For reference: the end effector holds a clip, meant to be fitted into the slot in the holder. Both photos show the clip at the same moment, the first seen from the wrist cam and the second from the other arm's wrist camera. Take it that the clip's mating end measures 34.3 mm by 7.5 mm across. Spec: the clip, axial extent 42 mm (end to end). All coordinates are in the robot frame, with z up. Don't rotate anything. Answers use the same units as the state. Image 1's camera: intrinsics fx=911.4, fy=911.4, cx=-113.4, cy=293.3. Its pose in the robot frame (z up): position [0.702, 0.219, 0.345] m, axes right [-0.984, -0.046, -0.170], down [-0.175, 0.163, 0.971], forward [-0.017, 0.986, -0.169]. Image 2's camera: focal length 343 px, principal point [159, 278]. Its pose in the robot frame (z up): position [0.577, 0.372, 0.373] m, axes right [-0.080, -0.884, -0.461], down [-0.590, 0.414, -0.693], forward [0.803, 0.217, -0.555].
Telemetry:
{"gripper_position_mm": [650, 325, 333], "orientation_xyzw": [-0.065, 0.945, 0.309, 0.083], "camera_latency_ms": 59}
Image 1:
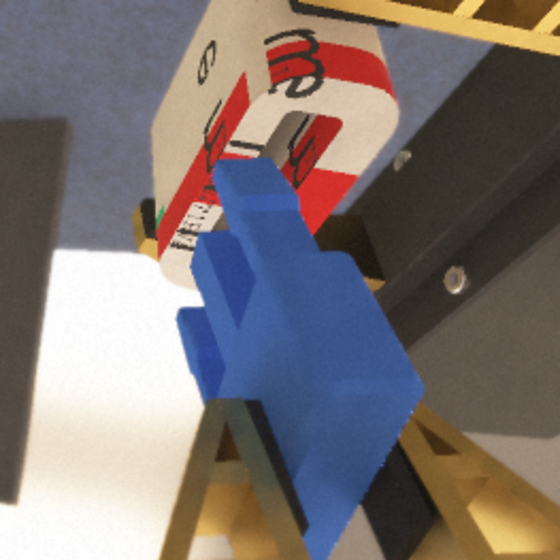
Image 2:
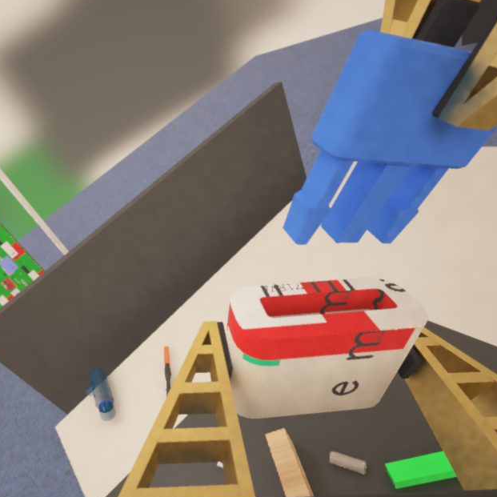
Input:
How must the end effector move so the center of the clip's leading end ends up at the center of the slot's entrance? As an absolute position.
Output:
[640, 335, 321]
